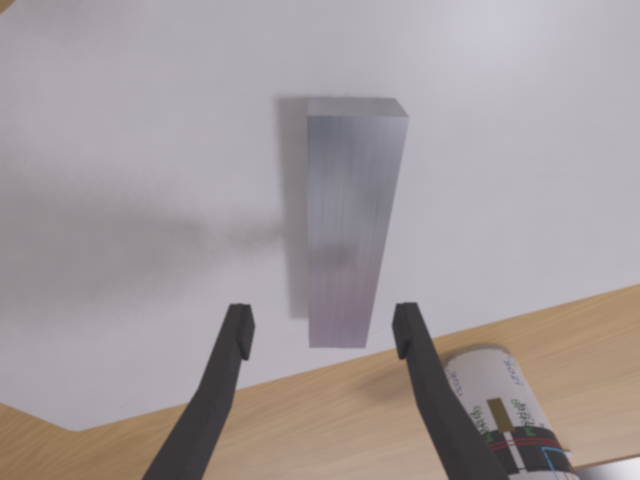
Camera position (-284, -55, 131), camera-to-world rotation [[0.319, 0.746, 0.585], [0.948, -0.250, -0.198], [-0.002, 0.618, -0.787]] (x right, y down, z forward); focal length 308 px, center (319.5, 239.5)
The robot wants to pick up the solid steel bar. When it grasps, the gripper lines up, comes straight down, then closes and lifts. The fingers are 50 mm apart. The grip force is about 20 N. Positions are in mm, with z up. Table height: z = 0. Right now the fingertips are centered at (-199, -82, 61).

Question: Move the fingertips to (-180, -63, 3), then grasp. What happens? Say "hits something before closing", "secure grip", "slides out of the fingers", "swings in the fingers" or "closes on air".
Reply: hits something before closing

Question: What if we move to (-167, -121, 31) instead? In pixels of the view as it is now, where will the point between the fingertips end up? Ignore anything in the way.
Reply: (271, 319)

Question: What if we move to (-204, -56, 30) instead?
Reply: (379, 233)

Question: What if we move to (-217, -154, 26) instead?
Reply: (161, 260)
